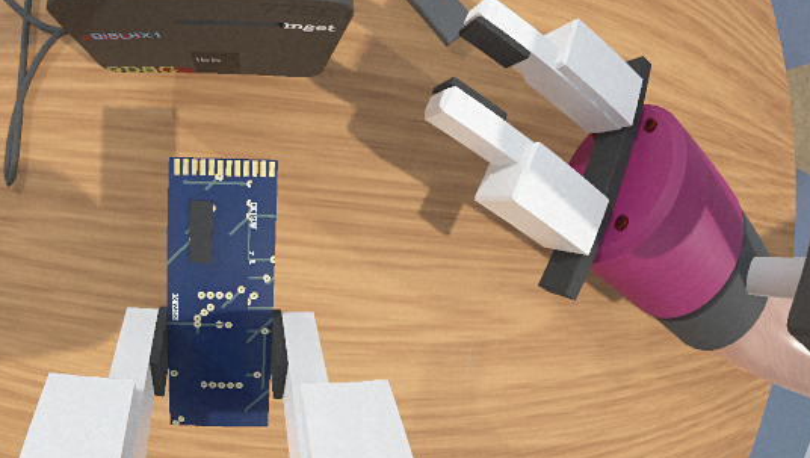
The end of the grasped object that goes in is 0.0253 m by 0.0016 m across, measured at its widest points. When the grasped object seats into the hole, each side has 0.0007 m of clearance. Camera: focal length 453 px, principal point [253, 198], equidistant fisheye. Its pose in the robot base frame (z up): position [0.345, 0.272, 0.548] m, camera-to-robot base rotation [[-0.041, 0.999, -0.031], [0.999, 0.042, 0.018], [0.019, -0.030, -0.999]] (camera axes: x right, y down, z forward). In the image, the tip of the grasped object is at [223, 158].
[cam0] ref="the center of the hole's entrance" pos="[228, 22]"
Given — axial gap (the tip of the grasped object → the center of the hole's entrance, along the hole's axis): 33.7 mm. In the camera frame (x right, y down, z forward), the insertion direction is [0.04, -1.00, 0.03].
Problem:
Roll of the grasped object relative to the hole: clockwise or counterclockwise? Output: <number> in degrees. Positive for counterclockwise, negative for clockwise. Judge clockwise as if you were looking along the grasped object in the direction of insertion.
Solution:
-2
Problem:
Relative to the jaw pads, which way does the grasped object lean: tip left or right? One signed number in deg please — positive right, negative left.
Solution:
0
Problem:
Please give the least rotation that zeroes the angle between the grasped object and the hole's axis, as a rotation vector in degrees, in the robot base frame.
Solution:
[0, -4, -1]
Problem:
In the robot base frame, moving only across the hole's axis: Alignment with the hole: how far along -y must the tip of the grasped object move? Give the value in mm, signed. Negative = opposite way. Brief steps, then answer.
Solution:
Move right ≈ -0.6 mm, along [0.00, 1.00, -0.06]
Move farther from the camera ≈ -0.7 mm, along [0.00, -0.06, -1.00]
y: -0.6 × 1.0 + -0.7 × -0.06 = -0.6 mm
=> 0.6
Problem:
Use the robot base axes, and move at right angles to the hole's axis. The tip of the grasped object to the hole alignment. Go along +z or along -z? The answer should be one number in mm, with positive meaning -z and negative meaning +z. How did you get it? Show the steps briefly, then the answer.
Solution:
Move right ≈ -0.6 mm, along [0.00, 1.00, -0.06]
Move farther from the camera ≈ -0.7 mm, along [0.00, -0.06, -1.00]
z: -0.6 × -0.06 + -0.7 × -1.0 = 0.7 mm
=> -0.7
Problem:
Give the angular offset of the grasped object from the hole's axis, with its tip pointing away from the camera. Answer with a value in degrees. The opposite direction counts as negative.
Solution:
-4
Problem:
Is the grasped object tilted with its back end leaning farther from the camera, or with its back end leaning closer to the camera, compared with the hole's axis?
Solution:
farther
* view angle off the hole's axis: 66°
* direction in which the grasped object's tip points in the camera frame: [0.03, -1.00, -0.03]
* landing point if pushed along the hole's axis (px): [230, 24]
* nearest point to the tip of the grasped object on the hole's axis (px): [220, 158]
